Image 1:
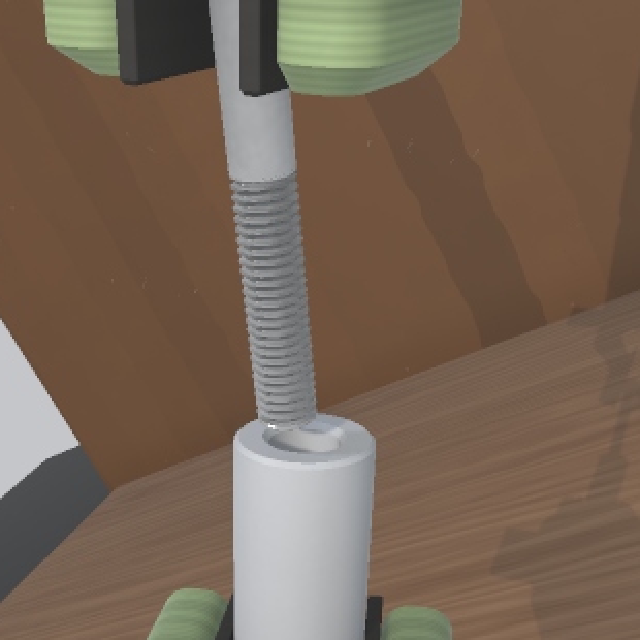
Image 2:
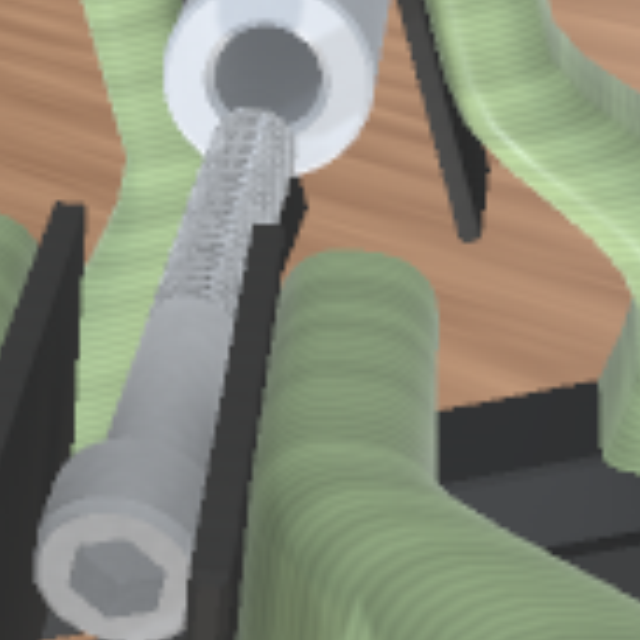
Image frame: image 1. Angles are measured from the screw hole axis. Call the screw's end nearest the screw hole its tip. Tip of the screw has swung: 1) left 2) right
2
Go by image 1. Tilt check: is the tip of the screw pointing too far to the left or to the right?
right
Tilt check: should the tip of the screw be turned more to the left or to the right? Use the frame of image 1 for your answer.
left
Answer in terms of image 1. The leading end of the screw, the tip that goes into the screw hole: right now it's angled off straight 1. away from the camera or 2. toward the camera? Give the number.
1
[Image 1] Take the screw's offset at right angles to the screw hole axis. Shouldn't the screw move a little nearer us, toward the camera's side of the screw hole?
No
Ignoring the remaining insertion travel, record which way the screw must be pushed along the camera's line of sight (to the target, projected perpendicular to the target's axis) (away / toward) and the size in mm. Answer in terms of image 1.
Away, 2.6 mm
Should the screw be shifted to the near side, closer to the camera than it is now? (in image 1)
No
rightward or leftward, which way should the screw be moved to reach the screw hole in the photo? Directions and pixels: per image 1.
rightward
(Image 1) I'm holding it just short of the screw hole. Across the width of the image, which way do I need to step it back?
To the right.
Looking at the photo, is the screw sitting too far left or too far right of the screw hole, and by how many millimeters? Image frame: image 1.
Too far left, 1.5 mm
